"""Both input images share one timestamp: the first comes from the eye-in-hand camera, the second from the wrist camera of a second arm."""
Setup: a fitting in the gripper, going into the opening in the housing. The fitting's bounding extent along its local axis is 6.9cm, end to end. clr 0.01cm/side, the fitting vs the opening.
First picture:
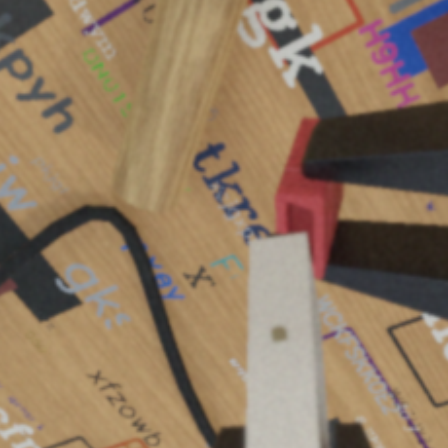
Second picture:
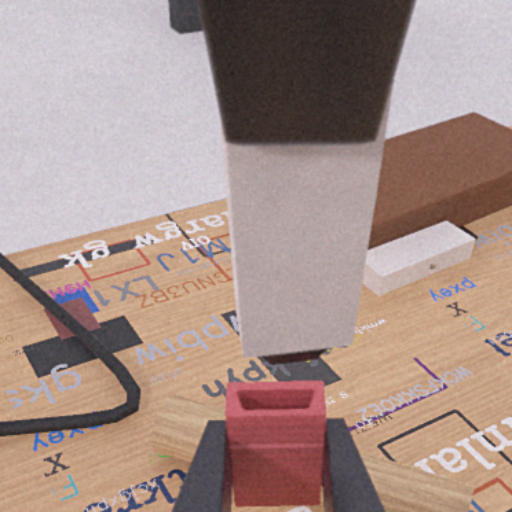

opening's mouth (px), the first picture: (299, 238)
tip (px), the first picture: (285, 255)
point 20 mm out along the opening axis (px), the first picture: (282, 297)
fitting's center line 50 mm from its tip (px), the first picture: (291, 439)
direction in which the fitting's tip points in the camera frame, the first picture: [-0.03, -0.72, 0.70]
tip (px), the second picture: (292, 354)
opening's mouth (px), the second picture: (275, 398)
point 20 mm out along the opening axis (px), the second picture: (274, 322)
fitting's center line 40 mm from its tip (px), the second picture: (297, 184)
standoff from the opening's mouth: 11 mm
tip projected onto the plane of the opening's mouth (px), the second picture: (292, 395)
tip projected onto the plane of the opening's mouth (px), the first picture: (295, 223)
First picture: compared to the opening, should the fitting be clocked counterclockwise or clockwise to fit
clockwise
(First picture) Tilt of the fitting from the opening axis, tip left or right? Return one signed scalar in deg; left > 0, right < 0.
11
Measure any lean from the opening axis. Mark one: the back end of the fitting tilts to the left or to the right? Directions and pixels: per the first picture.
right
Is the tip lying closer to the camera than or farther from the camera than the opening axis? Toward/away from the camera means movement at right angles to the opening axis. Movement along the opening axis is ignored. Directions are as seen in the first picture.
closer
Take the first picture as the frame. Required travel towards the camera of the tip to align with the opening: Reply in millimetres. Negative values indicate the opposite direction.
-3
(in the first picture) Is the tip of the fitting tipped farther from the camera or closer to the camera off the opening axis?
farther
